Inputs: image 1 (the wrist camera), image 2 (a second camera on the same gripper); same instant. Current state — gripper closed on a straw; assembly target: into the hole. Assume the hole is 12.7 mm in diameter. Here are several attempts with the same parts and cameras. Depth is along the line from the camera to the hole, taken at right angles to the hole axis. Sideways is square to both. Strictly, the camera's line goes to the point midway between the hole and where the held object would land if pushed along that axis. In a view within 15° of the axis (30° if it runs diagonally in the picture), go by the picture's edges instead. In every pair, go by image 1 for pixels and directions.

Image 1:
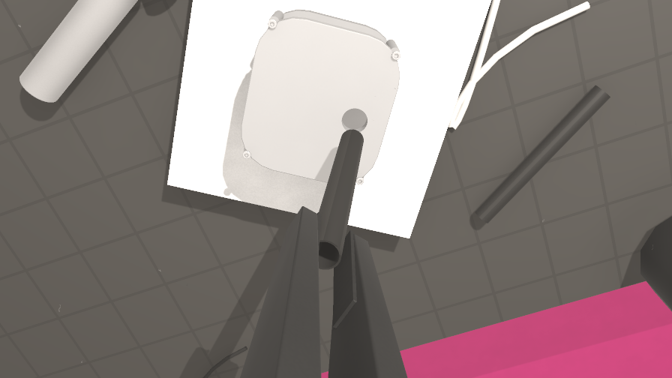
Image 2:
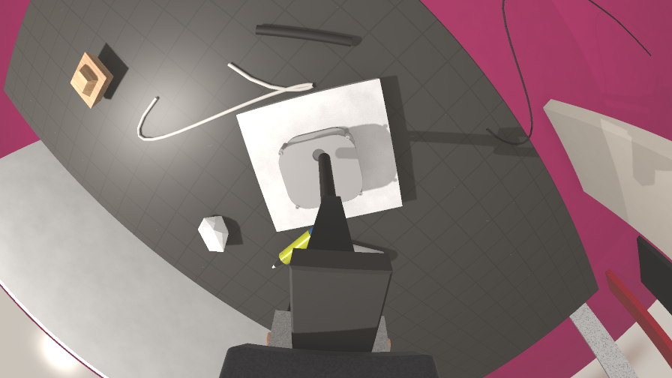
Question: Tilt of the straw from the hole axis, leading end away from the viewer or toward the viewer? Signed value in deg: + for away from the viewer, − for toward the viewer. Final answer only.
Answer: -1.2
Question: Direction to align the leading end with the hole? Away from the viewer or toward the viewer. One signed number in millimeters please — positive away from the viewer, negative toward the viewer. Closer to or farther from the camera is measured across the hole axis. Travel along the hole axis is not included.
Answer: -5.2
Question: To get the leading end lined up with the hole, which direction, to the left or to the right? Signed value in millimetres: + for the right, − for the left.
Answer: 1.9
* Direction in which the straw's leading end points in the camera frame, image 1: [0.11, -0.43, 0.90]

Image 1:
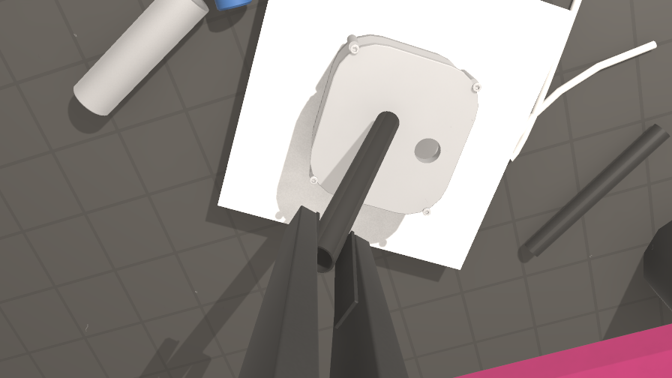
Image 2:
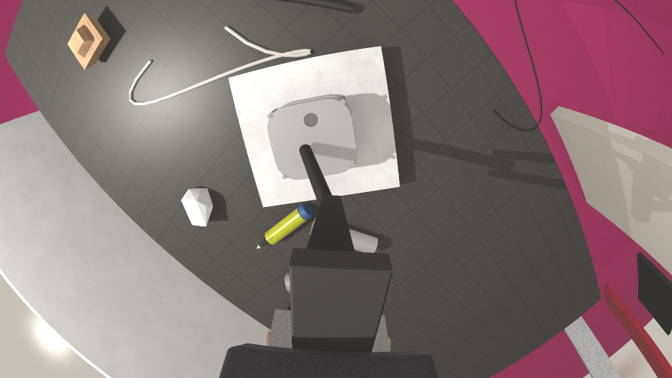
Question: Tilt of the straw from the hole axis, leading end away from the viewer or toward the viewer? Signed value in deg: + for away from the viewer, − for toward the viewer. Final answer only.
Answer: -1.7
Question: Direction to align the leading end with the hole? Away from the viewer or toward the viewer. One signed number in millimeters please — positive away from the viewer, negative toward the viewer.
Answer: 23.3
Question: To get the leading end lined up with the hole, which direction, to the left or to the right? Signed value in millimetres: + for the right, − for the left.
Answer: 11.5
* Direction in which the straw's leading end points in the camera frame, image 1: [0.29, -0.52, 0.80]
